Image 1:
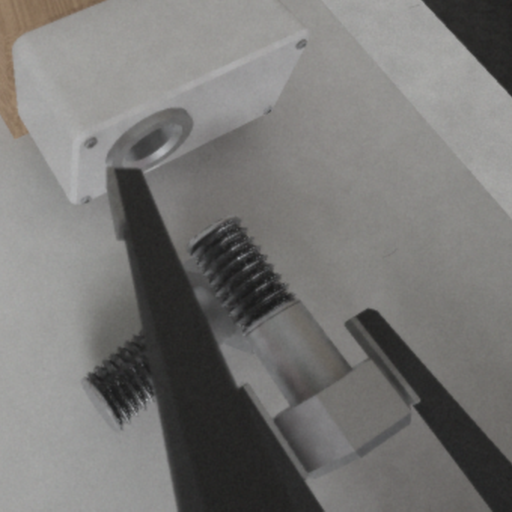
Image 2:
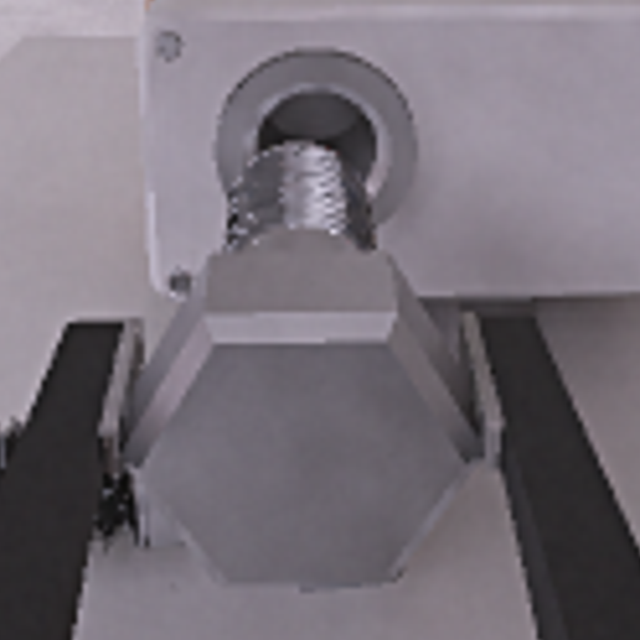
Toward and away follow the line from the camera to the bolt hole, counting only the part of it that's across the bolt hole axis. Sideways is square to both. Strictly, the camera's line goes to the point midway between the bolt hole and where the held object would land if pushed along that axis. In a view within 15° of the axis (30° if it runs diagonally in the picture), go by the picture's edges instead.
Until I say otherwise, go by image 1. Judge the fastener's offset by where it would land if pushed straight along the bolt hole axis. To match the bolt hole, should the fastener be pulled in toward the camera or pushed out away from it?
Pushed out
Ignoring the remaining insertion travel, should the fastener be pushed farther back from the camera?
Yes.
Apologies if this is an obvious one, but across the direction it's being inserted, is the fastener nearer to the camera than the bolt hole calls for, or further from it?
nearer
